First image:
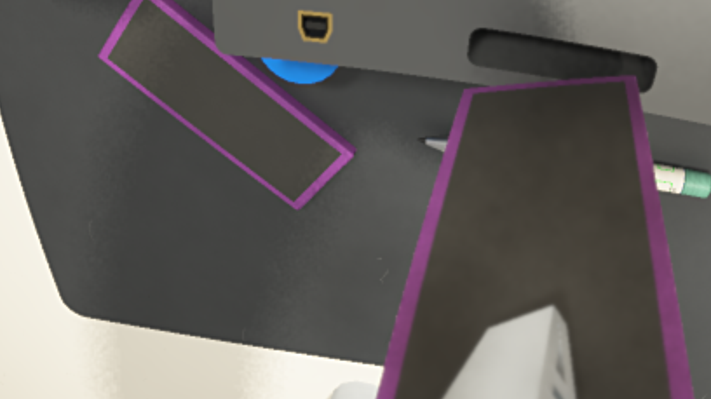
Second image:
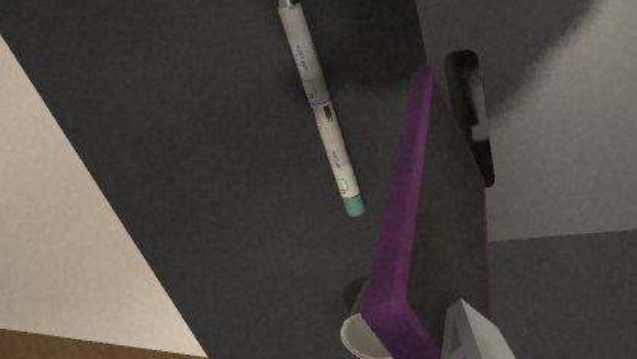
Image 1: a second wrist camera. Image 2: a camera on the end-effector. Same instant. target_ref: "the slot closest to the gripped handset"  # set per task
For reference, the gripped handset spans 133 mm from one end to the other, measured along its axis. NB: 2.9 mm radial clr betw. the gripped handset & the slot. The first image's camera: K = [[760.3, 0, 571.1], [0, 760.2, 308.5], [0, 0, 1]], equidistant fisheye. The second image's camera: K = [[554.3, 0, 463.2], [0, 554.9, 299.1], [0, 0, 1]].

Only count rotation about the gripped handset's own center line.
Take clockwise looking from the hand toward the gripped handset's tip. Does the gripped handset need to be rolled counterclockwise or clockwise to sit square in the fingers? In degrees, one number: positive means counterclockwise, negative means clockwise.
20
